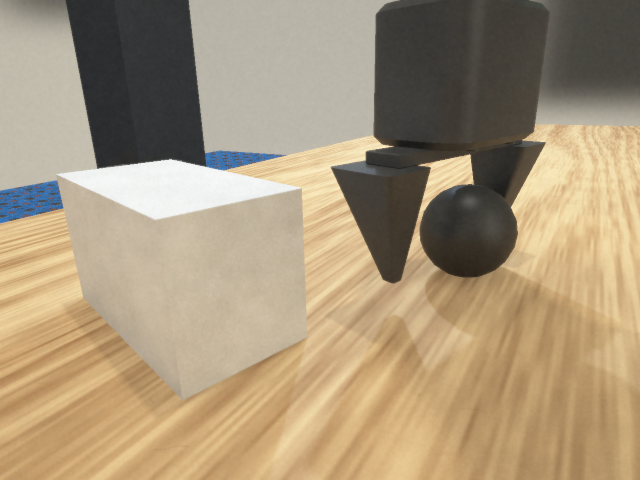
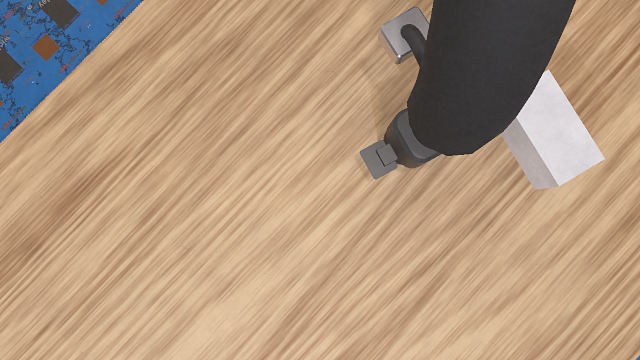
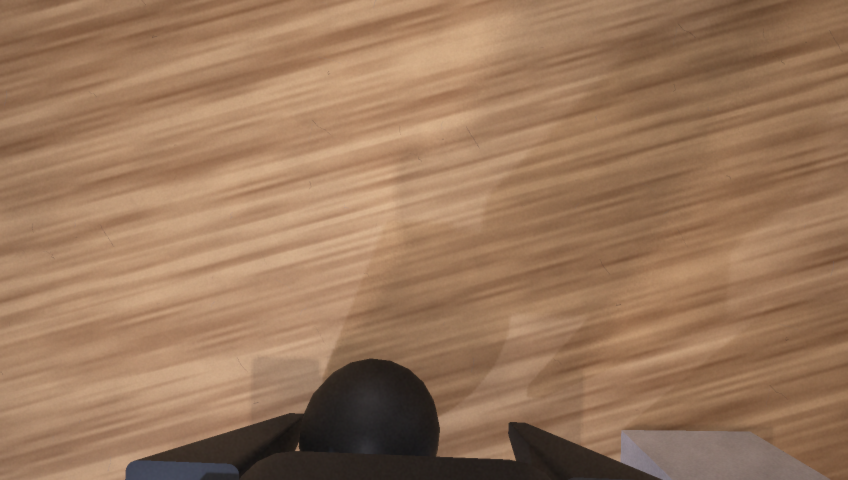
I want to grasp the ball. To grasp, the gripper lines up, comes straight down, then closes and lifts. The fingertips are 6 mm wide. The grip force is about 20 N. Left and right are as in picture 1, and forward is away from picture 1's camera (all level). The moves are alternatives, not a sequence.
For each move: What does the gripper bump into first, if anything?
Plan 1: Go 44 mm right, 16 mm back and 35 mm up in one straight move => Nothing
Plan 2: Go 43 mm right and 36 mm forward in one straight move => The ball
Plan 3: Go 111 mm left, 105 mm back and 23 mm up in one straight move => The ball
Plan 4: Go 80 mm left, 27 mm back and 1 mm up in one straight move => The ball
